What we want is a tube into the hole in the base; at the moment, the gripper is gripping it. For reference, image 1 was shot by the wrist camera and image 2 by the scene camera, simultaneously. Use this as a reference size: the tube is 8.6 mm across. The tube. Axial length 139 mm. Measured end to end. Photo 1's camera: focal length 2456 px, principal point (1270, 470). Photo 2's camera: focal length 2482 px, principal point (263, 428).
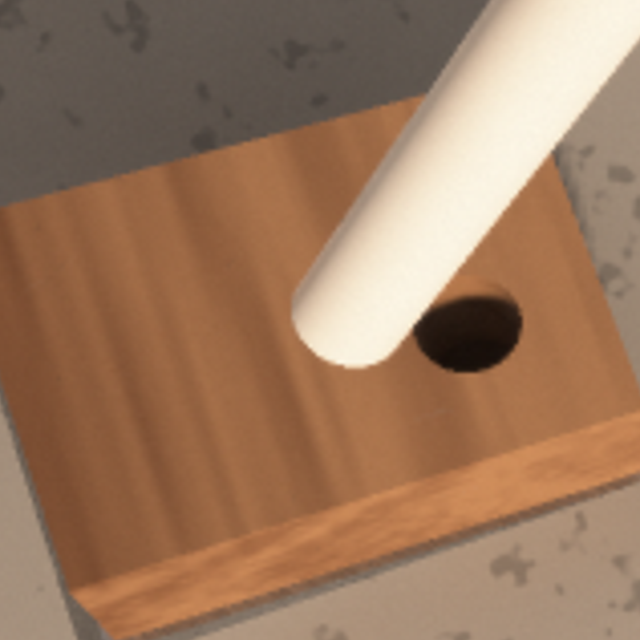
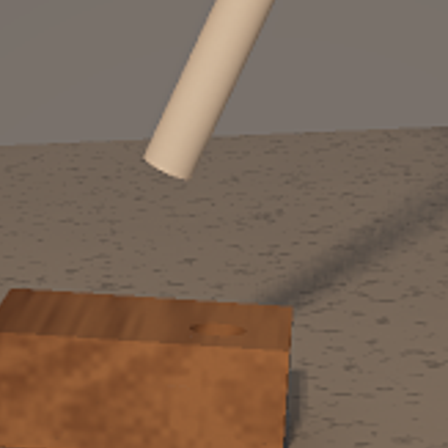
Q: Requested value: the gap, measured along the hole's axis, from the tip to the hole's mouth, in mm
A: 28.0

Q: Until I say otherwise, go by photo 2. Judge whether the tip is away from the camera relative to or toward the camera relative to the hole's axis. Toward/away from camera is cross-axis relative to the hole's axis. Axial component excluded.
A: toward

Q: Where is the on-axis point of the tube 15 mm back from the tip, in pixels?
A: (206, 84)

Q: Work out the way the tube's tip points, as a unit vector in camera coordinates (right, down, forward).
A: [-0.43, 0.86, 0.28]

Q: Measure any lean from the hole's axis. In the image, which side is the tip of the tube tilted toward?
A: Left

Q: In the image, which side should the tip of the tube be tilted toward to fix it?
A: Right

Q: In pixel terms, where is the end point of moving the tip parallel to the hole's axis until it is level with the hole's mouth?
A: (158, 334)

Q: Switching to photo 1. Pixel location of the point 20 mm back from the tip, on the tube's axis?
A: (426, 208)

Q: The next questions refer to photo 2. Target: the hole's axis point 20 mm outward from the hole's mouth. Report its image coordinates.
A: (224, 212)

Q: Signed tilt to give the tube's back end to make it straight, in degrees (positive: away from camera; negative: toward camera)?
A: +4°

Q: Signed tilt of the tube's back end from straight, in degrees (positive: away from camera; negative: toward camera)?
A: -4°

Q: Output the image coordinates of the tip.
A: (167, 167)

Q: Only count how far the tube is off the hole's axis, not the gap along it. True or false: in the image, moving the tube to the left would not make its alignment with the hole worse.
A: False

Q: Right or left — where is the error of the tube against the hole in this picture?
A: Left

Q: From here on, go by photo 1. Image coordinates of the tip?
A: (348, 315)

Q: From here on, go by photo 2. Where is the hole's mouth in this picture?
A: (218, 329)

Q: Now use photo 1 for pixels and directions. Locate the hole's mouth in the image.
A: (467, 323)

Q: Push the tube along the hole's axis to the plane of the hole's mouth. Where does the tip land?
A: (385, 423)

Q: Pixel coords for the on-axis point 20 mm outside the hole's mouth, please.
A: (450, 242)

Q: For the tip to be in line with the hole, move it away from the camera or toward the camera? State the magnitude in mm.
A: 7.4 mm away

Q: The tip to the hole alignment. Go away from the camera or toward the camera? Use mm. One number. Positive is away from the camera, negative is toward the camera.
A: +7.4
